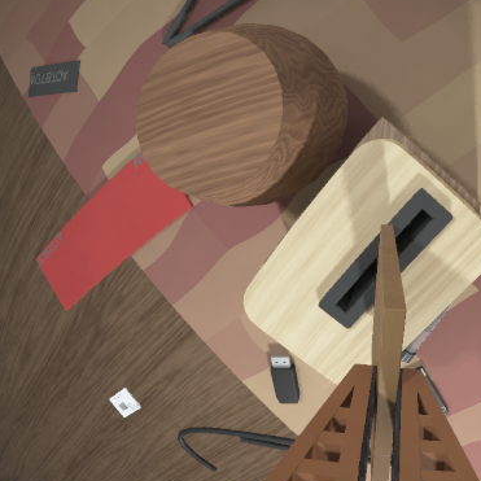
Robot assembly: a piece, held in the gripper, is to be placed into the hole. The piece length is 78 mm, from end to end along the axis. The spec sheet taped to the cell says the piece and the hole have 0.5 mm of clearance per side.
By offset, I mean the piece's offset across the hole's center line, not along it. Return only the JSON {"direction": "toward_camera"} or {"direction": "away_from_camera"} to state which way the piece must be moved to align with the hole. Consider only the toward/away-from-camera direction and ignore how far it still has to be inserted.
{"direction": "toward_camera"}
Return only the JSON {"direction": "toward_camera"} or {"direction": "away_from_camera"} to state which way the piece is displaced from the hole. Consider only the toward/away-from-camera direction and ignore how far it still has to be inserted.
{"direction": "away_from_camera"}
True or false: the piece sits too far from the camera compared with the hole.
True
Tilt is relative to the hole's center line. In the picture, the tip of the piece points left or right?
left
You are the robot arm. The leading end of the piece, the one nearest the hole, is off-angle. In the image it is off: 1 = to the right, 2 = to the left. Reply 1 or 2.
2
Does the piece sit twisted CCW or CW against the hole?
It sits twisted 36° CCW.
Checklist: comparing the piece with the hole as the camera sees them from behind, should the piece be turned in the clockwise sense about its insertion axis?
Yes
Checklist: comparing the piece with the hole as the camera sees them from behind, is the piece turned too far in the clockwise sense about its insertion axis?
No
